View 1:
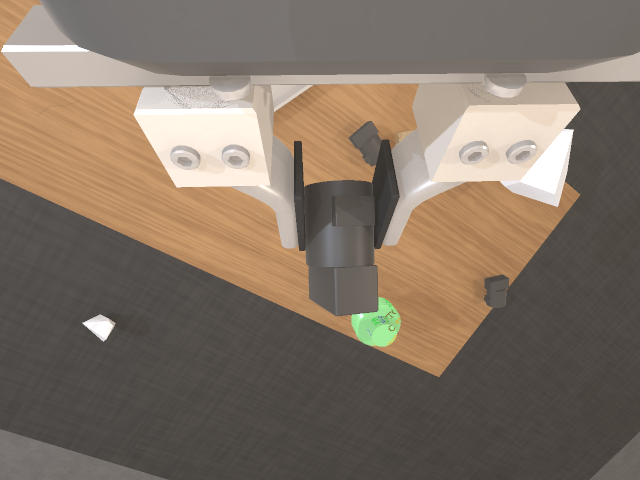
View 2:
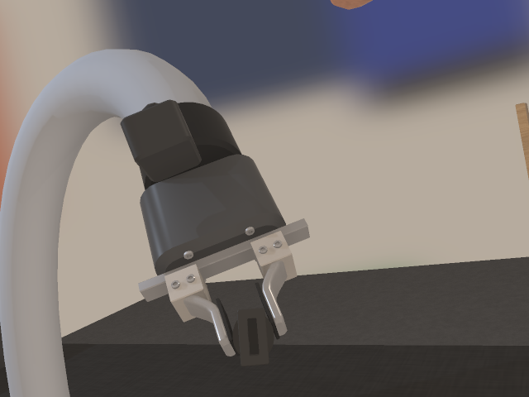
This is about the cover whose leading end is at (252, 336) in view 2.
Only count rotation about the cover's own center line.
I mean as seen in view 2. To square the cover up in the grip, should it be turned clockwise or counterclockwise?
counterclockwise

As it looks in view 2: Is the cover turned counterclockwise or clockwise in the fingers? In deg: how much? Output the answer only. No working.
clockwise, 17 degrees
